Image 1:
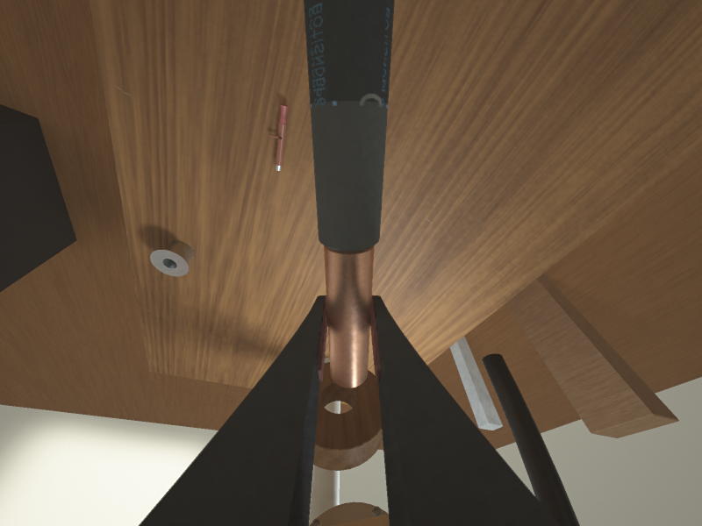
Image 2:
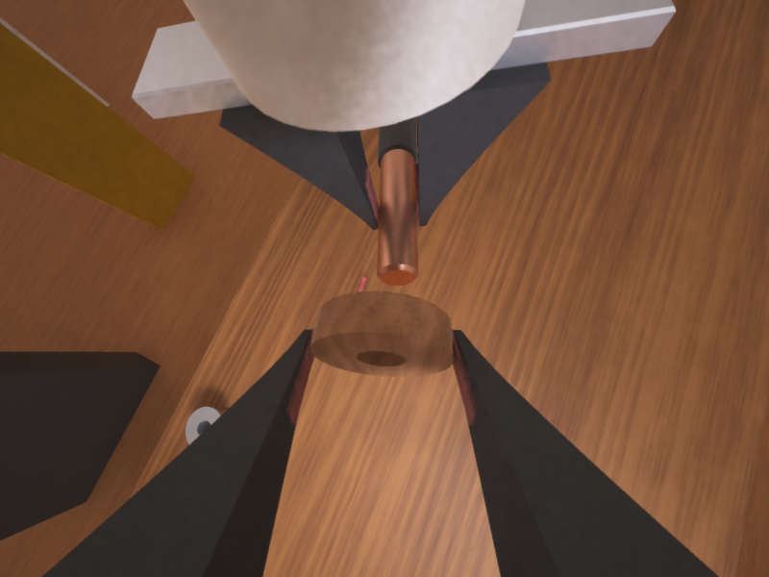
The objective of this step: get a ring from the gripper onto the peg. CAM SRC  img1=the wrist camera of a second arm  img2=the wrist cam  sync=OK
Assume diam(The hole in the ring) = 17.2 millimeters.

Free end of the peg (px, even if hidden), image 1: (349, 373)
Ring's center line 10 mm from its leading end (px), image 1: (338, 411)
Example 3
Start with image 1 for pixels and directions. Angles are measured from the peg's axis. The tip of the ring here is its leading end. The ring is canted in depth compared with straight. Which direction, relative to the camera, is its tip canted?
Away from the camera
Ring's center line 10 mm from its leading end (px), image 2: (381, 350)
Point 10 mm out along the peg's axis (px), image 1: (349, 388)
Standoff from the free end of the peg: 18.2 mm
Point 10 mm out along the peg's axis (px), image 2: (397, 302)
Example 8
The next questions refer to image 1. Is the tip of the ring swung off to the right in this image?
Yes.
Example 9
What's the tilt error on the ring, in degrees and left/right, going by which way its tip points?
3° right
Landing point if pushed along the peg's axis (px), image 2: (385, 280)
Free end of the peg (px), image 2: (397, 278)
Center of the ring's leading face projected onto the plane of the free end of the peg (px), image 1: (337, 371)
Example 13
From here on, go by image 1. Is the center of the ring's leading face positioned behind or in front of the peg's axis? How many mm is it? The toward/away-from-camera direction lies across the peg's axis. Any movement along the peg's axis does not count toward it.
Behind, 1.2 mm
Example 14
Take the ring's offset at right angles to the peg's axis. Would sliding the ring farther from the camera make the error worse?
Yes
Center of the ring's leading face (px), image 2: (384, 324)
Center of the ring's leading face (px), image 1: (338, 397)
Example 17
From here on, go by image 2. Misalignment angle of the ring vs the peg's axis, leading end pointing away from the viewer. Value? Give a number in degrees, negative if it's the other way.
6
